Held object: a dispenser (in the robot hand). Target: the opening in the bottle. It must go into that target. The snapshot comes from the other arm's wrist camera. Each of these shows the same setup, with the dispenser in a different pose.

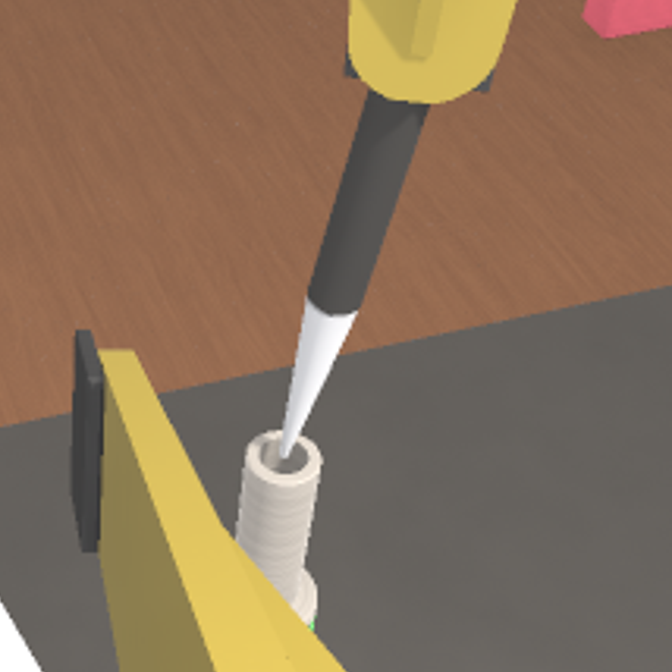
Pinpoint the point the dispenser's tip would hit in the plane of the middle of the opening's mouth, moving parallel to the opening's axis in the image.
(283,455)

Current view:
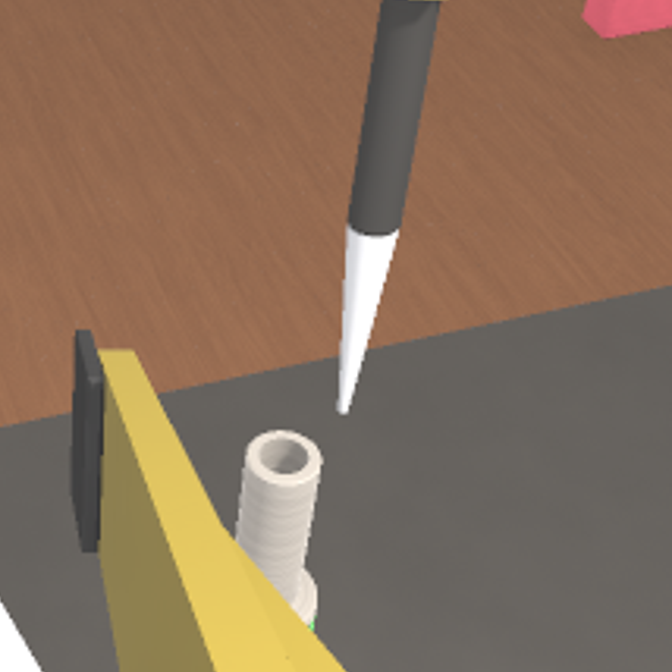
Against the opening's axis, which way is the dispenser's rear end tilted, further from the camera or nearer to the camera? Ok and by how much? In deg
14 degrees further
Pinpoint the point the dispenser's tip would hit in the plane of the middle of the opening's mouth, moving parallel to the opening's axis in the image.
(340,420)
